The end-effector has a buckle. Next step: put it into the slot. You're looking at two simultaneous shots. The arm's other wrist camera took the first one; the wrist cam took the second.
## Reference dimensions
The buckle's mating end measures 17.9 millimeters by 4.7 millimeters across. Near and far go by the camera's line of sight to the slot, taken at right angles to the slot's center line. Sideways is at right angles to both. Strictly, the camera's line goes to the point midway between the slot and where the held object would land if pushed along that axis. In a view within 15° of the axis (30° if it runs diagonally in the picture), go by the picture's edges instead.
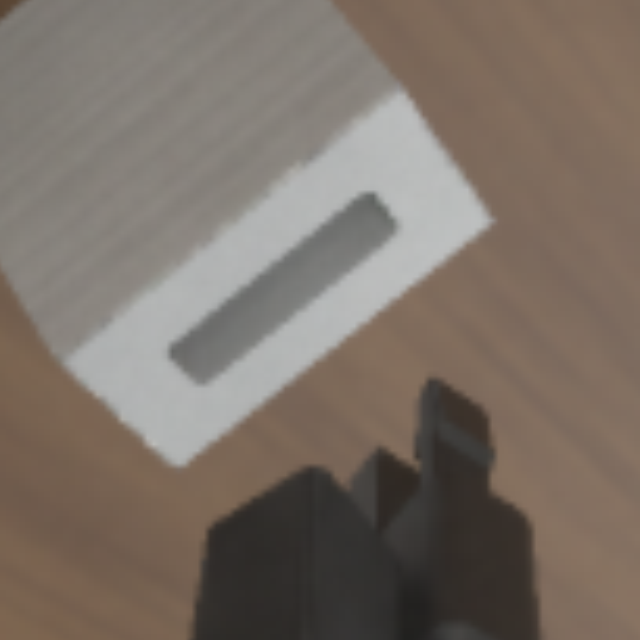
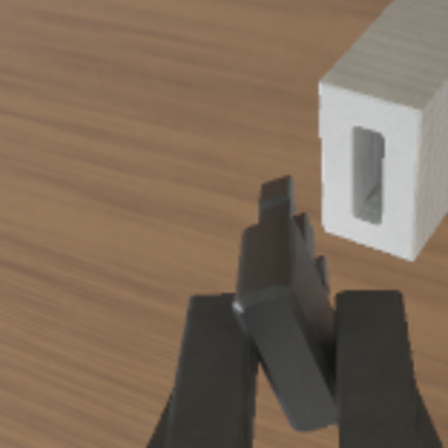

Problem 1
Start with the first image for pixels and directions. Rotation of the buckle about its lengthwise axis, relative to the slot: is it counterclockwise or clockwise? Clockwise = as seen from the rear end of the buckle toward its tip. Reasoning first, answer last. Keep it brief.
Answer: Across its tip, its midline runs from (363, 459) to (418, 494)
Matched to the slot, that would run from (372, 451) to (409, 502)
So it's rolled about 22° counterclockwise
Answer: counterclockwise

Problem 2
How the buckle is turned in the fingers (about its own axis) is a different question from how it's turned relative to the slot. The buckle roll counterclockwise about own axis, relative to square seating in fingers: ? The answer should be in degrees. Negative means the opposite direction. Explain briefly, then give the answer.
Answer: Across its tip, its midline runs from (363, 459) to (418, 494)
Square in the fingers, that would run from (371, 452) to (410, 501)
So it's rolled about 19° counterclockwise
Answer: 19

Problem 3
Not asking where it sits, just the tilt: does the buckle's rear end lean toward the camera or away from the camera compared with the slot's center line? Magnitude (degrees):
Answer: toward, 29°

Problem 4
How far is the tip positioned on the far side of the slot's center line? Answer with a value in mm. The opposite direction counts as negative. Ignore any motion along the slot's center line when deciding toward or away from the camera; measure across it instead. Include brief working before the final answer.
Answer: The first image: tip at (391, 477), slot at (283, 290)
The second image: tip at (295, 225), slot at (367, 177)
Let g be the gap along the axis, d the offset away from the first image's camera, and s the offset to the right in the first image
s ≈ -1.4 mm
In the first image it looks 14.7 mm out along the axis: 0.73 g + 0.69 d = 14.7
In the second image it looks -4.1 mm across the axis (right is positive): -0.91 d + 0.41 s = -4.1
Solving: g = 16.5 mm, d = 3.9 mm
Answer: 3.9

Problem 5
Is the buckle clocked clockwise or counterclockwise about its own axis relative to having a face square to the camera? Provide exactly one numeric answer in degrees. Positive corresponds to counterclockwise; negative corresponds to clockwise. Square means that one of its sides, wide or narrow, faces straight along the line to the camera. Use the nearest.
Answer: -35
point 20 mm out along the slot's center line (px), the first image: (410, 470)
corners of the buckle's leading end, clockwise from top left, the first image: (432, 374), (488, 411), (351, 574), (297, 541)
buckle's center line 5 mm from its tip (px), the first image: (390, 512)
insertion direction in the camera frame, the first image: [-0.45, -0.71, 0.54]
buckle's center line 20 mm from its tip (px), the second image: (294, 295)
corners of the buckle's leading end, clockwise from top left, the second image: (260, 184), (290, 173), (328, 263), (299, 273)
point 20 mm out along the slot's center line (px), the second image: (306, 255)
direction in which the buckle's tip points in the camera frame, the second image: [0.01, -0.57, 0.82]
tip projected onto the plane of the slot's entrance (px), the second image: (346, 162)
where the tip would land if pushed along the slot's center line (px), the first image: (289, 331)

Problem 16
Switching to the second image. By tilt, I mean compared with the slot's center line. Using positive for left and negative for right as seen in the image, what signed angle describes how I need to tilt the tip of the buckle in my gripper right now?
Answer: -17°

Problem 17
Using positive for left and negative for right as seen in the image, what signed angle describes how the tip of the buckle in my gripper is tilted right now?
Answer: 17°

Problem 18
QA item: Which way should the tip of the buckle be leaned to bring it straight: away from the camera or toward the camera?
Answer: The tip should be leaned 28° toward the camera.
